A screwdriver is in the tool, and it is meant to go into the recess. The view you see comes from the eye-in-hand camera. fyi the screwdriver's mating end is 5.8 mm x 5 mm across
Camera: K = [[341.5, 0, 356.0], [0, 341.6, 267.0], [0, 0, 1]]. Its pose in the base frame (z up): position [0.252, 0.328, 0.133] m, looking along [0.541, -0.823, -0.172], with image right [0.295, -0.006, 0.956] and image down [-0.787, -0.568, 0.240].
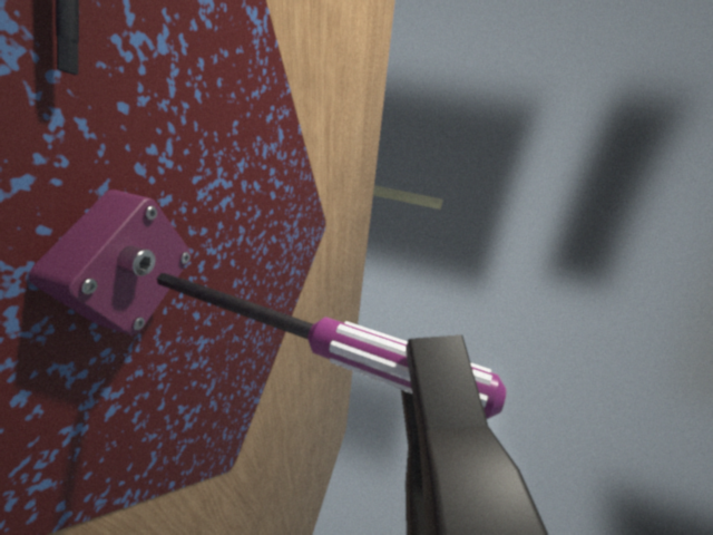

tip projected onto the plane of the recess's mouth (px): (152, 275)

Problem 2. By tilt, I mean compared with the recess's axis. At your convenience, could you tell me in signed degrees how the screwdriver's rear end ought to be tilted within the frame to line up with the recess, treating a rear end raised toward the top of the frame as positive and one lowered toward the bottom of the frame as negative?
+2.7°

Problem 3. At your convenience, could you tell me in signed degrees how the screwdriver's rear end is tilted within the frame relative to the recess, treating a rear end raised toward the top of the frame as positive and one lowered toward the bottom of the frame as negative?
-2.7°
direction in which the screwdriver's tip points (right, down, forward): [-0.91, -0.25, 0.32]
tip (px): (161, 278)

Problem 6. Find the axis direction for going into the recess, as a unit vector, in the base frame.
[0.00, 0.00, -1.00]
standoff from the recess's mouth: 4.7 mm

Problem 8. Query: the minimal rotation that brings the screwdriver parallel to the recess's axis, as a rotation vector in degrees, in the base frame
[7, 6, 0]

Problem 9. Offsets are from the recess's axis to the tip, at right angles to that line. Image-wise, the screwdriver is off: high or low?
Low

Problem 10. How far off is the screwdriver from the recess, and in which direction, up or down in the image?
4.2 mm down
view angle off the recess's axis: 49.4°

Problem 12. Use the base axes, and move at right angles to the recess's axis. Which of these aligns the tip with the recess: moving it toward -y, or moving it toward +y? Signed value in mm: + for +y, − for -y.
7.3

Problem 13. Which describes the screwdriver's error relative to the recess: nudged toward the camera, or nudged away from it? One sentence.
It's nudged away from the camera.

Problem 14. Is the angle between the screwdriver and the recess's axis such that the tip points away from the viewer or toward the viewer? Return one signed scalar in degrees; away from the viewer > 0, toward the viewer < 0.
8.6

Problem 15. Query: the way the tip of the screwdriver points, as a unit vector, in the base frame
[0.10, -0.12, -0.99]
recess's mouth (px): (145, 263)
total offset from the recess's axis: 7.4 mm
